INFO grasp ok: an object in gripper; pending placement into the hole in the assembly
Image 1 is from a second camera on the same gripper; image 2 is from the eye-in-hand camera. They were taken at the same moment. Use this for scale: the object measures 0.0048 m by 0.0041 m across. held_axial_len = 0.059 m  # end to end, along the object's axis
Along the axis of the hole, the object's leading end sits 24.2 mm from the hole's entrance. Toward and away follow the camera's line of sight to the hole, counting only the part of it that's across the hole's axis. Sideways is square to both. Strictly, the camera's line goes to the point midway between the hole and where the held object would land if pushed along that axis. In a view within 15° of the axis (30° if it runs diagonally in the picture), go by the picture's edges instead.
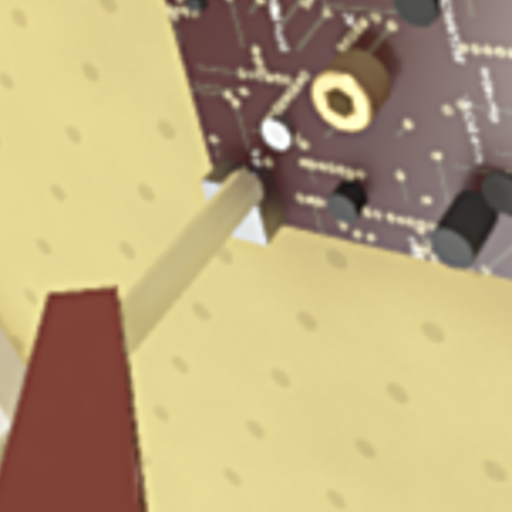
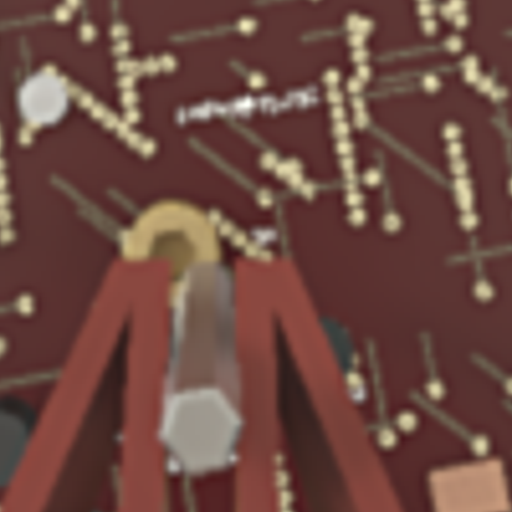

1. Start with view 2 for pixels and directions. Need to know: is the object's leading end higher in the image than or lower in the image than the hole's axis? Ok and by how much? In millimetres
0.0 mm
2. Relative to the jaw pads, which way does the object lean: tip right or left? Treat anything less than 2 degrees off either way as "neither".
neither
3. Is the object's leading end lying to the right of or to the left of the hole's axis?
Right
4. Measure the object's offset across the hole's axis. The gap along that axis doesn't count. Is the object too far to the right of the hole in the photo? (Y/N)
Y
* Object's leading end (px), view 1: [248, 183]
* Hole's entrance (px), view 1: [340, 102]
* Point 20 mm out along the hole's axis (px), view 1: [268, 187]
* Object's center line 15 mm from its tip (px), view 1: [183, 259]
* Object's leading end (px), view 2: [205, 287]
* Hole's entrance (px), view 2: [172, 256]
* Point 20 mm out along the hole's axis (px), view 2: [166, 281]
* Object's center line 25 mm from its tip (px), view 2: [204, 334]
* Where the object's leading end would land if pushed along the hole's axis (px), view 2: [207, 256]
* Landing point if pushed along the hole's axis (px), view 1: [338, 81]
